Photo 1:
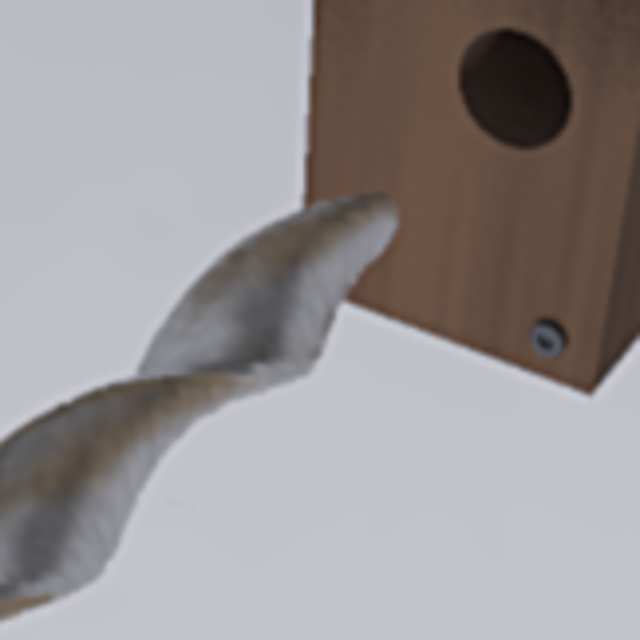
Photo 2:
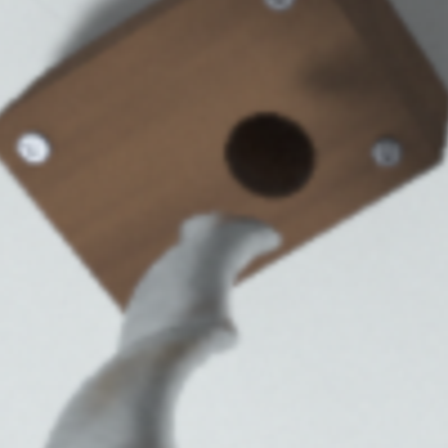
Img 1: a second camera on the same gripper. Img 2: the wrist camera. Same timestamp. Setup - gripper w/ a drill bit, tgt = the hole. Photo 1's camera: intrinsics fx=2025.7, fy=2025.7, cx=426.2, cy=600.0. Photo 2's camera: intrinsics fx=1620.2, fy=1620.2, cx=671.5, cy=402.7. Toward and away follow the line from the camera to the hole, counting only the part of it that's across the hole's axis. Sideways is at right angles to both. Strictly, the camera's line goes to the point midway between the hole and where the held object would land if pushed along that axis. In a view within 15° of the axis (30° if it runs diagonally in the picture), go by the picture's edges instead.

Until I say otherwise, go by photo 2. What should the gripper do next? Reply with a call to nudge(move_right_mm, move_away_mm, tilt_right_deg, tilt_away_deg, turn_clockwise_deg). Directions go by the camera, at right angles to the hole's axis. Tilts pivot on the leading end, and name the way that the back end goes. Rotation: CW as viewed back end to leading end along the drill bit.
nudge(-0.1, 0.0, 0, 0, 0)
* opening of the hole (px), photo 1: [514, 89]
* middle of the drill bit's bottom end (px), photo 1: [354, 234]
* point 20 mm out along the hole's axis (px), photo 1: [416, 178]
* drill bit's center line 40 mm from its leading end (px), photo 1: [81, 480]
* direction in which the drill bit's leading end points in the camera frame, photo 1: [0.47, -0.57, 0.67]
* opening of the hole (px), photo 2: [270, 155]
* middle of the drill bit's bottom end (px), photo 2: [230, 234]
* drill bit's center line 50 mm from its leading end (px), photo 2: [134, 422]
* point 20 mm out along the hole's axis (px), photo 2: [245, 203]
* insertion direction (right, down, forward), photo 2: [-0.07, -0.44, 0.90]
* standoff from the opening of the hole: 31.3 mm
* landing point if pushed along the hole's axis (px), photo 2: [270, 156]
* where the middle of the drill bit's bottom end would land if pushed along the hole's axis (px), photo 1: [515, 89]
